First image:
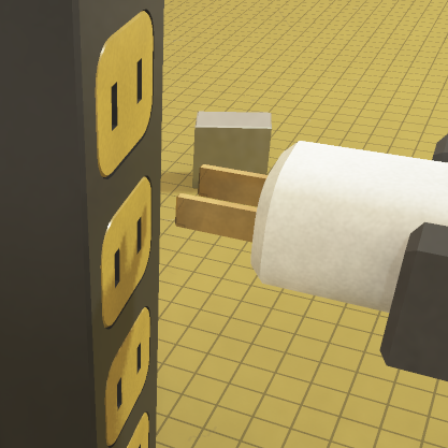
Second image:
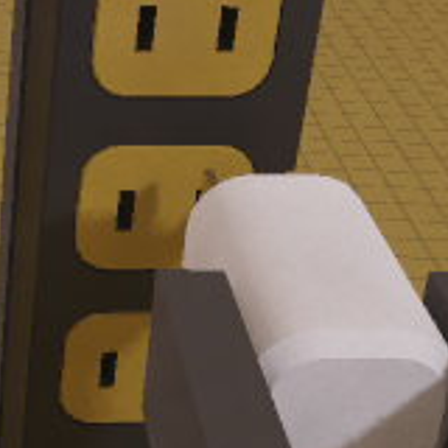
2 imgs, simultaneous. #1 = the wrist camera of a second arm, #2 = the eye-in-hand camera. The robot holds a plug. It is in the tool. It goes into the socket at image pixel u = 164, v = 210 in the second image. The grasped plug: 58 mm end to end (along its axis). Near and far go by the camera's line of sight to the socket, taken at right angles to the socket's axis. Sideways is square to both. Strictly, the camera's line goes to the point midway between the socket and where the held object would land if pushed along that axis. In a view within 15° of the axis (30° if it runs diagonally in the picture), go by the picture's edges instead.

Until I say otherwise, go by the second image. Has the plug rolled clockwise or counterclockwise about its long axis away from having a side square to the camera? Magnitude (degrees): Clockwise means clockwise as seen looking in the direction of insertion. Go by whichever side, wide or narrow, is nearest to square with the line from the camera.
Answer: clockwise, 27°

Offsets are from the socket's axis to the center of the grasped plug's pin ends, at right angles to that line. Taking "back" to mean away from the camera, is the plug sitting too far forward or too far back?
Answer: too far forward

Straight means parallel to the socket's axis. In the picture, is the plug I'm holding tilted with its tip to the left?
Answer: No

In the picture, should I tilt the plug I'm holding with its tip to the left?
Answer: Yes

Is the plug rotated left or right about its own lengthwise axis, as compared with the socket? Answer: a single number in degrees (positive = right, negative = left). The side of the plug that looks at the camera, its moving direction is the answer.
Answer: -1

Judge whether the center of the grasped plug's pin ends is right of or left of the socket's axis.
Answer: right

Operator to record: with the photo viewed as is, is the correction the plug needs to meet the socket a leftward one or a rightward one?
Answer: Leftward
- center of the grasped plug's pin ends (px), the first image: [188, 194]
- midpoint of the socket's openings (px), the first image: [128, 251]
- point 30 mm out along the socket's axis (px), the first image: [288, 278]
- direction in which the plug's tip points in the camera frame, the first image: [-0.88, -0.24, 0.42]
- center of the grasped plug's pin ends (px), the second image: [246, 186]
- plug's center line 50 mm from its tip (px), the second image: [333, 379]
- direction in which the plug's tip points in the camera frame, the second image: [0.00, -0.46, 0.89]
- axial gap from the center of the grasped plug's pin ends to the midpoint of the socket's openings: 8.6 mm
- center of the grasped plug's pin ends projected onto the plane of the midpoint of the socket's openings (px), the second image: [231, 162]
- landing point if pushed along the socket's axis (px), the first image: [145, 188]

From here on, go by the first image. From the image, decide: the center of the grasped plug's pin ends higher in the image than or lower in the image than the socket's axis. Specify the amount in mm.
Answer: higher, 12.5 mm

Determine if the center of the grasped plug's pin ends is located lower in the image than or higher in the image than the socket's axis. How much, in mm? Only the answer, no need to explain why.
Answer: higher, 12.5 mm
